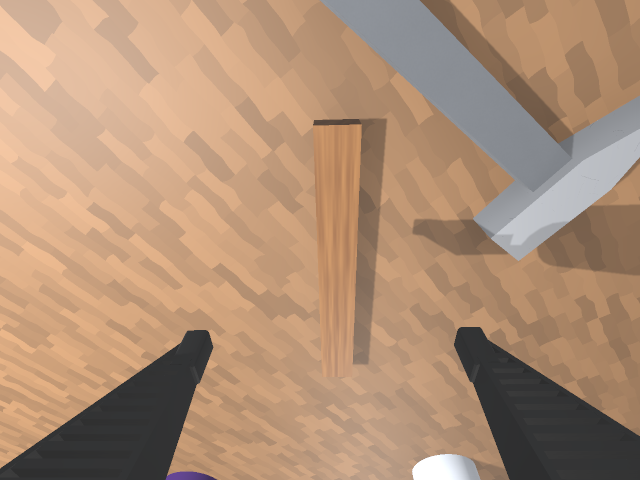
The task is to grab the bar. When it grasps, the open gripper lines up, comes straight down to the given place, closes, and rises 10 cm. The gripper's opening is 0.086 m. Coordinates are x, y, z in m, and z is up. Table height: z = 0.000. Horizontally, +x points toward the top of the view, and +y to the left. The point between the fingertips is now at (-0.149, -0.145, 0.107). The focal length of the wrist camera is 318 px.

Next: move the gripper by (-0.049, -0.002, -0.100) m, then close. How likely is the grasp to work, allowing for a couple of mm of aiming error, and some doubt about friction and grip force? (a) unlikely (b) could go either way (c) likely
c

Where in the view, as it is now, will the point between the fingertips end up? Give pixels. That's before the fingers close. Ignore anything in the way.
(331, 277)

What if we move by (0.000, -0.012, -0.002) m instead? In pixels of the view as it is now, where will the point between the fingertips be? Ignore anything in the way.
(364, 333)

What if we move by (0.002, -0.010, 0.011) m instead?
(364, 359)

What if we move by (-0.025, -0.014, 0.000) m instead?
(365, 383)

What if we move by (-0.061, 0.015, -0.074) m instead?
(304, 316)

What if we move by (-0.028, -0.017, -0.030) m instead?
(364, 330)

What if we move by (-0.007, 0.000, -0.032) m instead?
(330, 294)

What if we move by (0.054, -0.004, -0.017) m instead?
(345, 175)

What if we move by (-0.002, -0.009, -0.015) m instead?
(354, 311)
